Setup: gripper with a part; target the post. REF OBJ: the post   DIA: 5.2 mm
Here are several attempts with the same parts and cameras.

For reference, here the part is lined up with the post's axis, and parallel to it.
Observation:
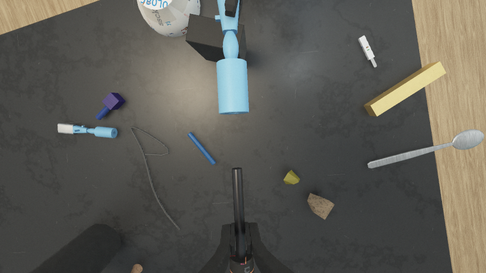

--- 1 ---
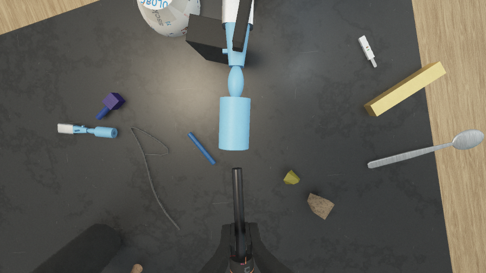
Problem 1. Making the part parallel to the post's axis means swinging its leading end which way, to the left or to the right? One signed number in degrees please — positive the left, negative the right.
-5

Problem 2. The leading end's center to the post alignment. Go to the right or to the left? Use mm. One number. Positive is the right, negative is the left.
1.1
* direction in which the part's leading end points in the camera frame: [-0.04, 1.00, 0.09]
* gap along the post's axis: 10.2 mm

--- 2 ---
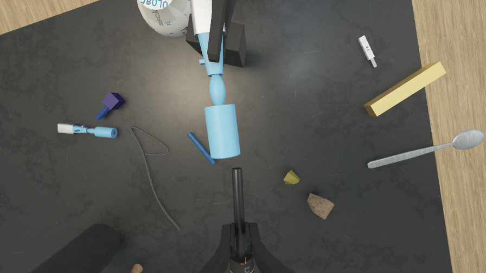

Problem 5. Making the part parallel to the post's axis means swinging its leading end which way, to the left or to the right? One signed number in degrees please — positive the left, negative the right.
4

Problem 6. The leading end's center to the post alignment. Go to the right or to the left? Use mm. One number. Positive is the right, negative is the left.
5.2
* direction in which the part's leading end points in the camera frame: [0.12, 0.99, 0.09]
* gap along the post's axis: 6.8 mm

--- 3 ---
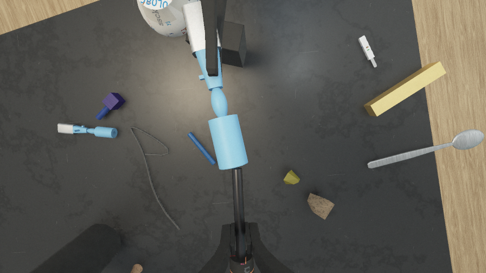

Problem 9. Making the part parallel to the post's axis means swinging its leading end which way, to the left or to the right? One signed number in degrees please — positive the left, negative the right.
10

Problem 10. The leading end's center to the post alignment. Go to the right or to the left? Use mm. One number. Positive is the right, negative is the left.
1.5
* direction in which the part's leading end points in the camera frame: [0.22, 0.97, 0.02]
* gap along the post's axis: 1.4 mm

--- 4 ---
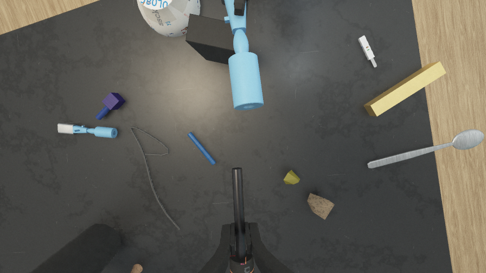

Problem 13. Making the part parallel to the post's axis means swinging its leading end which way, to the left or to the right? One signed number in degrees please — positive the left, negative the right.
4

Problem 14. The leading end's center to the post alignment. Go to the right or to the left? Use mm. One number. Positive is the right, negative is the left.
-7.5
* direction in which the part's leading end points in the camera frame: [0.12, 0.99, -0.08]
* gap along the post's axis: 30.5 mm

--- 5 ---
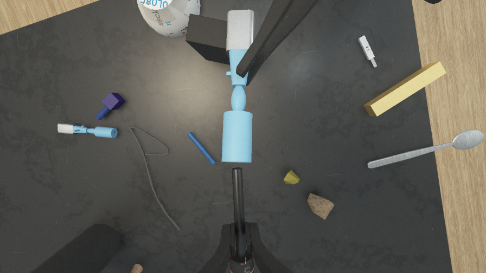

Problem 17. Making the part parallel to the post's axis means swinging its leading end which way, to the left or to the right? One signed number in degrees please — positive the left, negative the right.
-5

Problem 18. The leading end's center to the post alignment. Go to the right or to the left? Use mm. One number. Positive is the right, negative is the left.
0.0
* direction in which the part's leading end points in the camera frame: [-0.03, 0.99, -0.14]
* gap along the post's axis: 3.1 mm

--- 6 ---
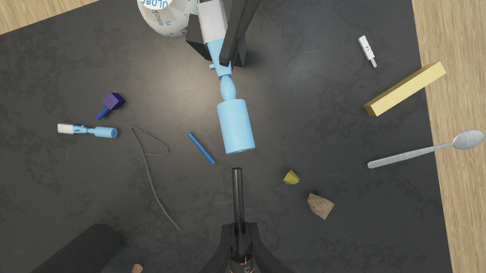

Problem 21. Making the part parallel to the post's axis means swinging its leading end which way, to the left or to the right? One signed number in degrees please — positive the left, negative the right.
9

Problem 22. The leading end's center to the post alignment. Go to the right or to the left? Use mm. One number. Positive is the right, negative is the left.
-2.5
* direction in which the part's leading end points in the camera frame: [0.21, 0.97, -0.13]
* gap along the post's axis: 8.6 mm
